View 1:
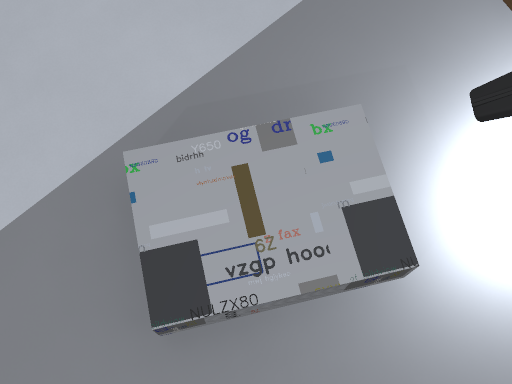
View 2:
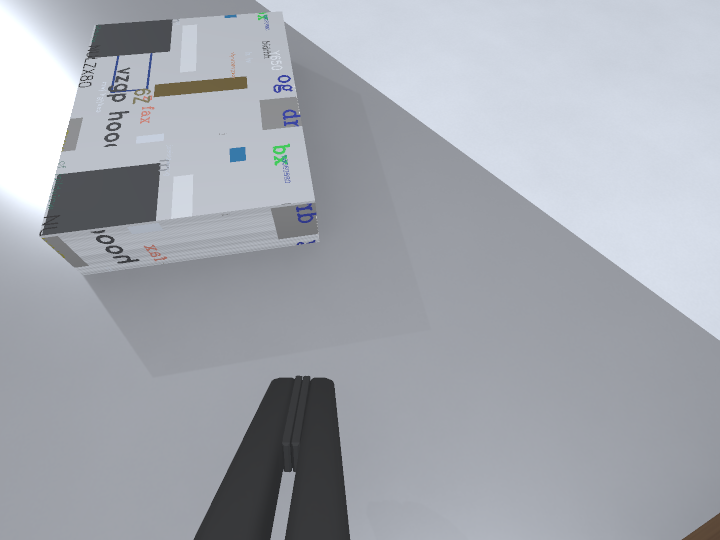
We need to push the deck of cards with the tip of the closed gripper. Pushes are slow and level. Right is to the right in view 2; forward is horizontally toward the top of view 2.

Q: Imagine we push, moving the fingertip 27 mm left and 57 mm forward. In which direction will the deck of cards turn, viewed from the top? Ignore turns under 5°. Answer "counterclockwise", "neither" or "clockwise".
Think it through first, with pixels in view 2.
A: The push goes from (303, 387) to (224, 186).
In view 2, it goes mostly up.
The center of mass is at (197, 123). Projected to the push's height, it's at (192, 112).
The push's line passes through the center of mass.
Pushing up, through the center of mass, slides it with almost no turn.
Answer: neither
